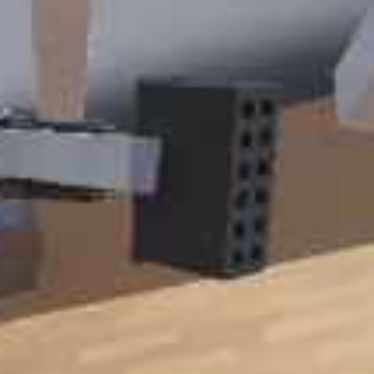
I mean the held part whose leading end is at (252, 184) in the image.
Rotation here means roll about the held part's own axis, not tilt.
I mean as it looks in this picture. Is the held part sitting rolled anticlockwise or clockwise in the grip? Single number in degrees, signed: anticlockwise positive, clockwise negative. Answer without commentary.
9

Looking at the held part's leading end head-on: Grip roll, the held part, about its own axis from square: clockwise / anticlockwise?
anticlockwise

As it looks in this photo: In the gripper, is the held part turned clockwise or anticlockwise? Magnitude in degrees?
anticlockwise, 9 degrees

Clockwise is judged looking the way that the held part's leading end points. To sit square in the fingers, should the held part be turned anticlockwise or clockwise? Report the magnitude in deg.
anticlockwise, 9 degrees
